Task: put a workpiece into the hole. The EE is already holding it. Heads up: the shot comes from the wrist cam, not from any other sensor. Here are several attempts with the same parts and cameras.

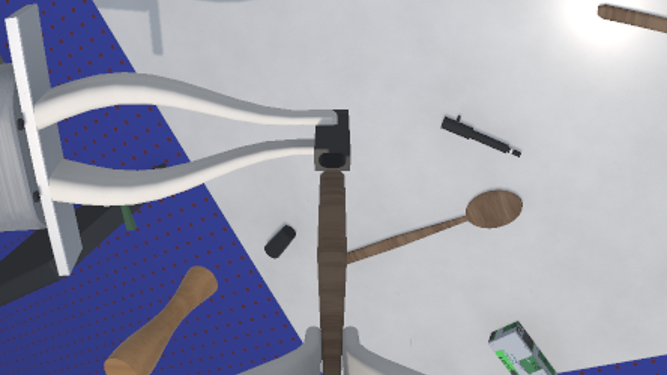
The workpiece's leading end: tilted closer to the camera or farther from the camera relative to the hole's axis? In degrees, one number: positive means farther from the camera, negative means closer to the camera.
0

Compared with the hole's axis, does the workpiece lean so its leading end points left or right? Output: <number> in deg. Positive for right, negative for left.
0

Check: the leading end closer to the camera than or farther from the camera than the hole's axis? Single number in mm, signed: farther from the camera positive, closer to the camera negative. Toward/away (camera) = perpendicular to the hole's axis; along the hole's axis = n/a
0.0

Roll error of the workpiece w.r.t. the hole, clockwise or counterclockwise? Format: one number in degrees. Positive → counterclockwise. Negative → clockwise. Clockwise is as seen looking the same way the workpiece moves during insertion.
0

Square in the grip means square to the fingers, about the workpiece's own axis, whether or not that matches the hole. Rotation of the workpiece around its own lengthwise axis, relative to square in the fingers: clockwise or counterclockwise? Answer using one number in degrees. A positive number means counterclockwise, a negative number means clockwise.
0
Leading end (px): [332, 172]
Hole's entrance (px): [332, 160]

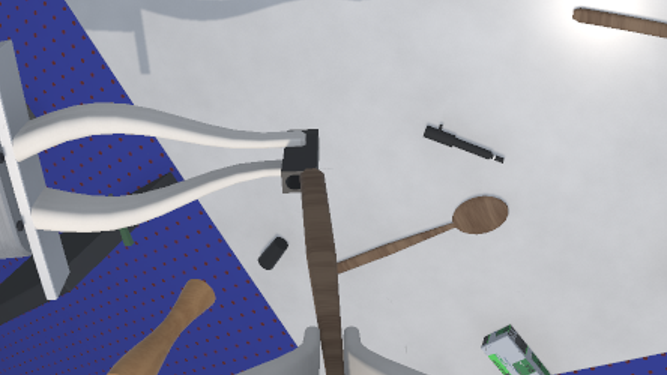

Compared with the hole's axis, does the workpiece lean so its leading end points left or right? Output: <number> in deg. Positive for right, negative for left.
-4

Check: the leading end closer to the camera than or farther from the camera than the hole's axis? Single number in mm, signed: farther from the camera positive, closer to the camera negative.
-10.7

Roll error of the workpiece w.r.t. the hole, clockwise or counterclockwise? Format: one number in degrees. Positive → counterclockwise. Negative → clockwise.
-2

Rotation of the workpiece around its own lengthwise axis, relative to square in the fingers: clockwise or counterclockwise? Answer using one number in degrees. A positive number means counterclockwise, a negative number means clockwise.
0
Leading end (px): [311, 171]
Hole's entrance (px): [299, 182]
